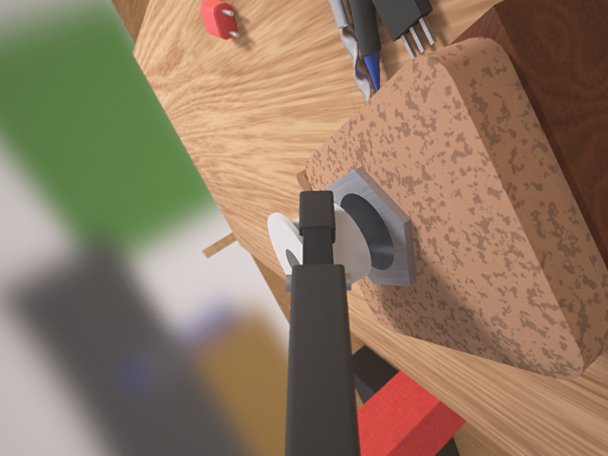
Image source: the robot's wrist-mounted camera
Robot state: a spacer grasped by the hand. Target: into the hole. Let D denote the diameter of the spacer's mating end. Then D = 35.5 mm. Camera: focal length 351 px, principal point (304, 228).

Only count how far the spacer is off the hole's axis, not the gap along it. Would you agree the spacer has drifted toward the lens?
No

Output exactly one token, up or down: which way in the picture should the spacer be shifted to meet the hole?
down

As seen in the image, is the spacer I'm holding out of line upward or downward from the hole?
upward
